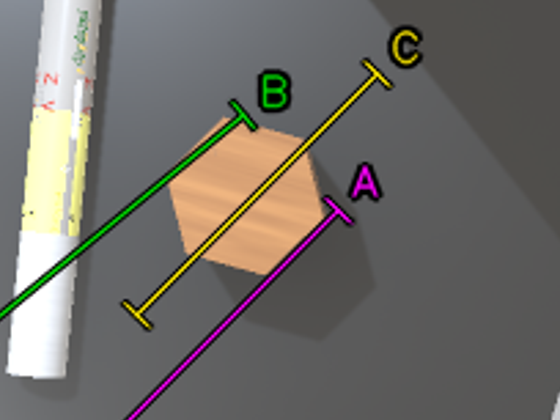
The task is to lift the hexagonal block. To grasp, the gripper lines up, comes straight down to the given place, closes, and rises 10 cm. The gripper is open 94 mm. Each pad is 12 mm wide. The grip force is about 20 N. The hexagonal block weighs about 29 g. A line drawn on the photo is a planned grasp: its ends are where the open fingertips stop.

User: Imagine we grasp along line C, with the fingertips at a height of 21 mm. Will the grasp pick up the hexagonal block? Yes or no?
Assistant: Yes
